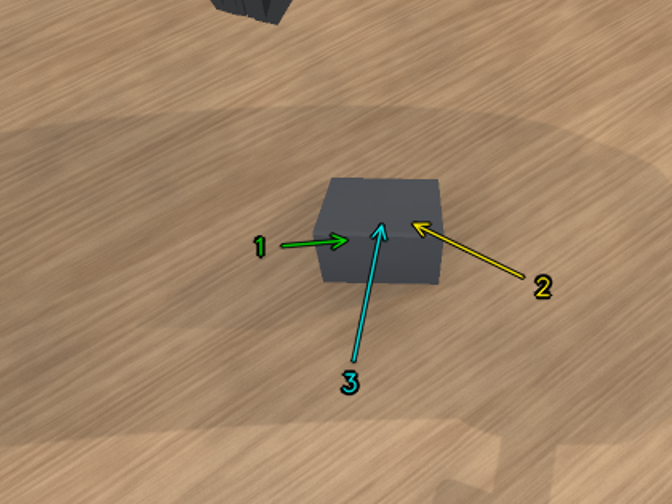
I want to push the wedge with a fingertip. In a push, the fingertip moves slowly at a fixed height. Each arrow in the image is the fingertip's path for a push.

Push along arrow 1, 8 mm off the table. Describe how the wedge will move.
It slides along with almost no turn.

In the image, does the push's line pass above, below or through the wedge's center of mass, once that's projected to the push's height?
Through it

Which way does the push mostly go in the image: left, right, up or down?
right
